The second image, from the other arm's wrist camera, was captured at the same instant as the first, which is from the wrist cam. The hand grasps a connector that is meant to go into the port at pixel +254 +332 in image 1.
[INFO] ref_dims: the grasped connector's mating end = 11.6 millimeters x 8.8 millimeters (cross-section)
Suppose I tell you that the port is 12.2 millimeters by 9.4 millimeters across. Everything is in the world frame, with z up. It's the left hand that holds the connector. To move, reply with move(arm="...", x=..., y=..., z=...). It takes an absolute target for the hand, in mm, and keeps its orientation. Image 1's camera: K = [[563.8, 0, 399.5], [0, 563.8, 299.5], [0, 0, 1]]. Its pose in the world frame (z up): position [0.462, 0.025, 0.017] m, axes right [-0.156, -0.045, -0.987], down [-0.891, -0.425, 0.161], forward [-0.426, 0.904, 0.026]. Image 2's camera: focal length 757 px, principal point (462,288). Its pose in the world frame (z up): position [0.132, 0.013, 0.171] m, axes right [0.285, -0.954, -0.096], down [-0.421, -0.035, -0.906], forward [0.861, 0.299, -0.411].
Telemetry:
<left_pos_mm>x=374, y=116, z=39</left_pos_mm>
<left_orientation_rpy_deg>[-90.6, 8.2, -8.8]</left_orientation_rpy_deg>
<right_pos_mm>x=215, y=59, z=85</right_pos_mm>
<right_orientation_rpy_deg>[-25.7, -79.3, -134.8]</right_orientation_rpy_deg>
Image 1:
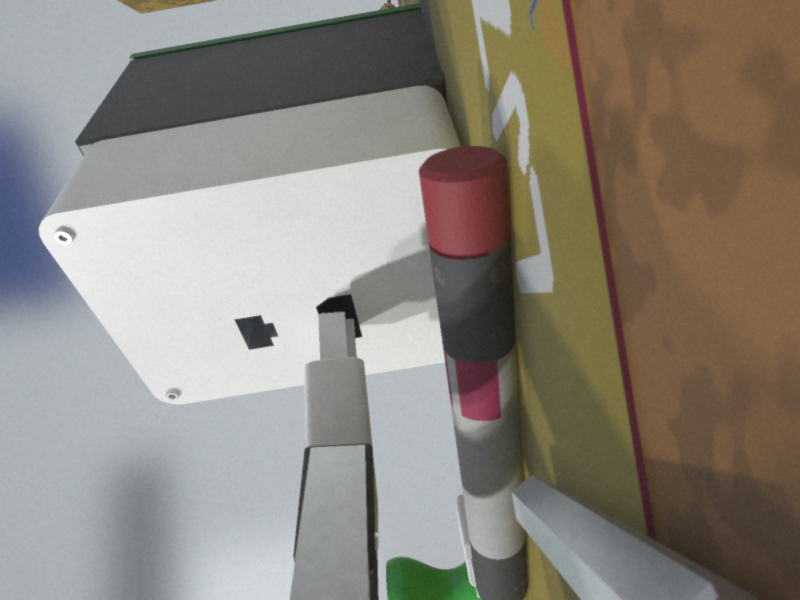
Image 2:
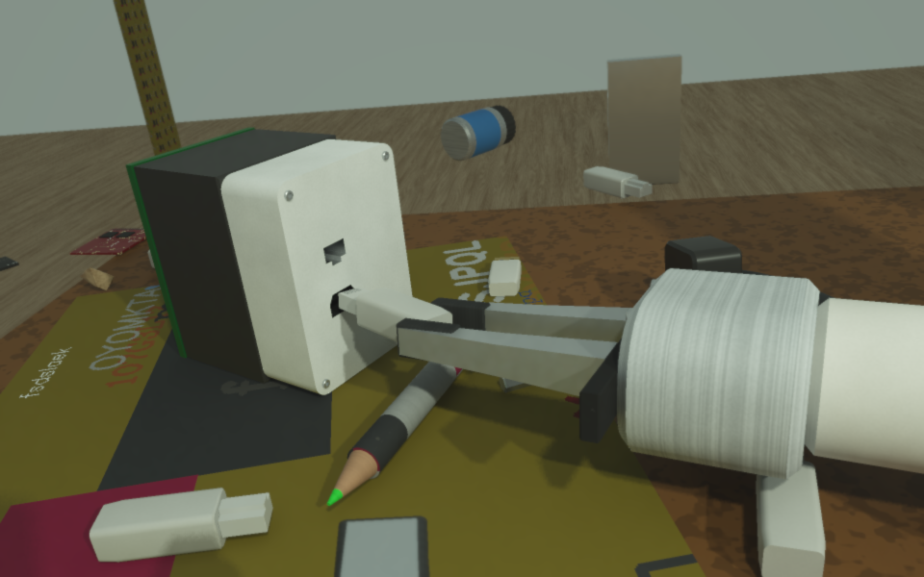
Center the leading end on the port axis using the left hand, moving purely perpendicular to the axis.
move(arm="left", x=373, y=116, z=60)

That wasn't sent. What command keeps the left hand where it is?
move(arm="left", x=374, y=116, z=39)
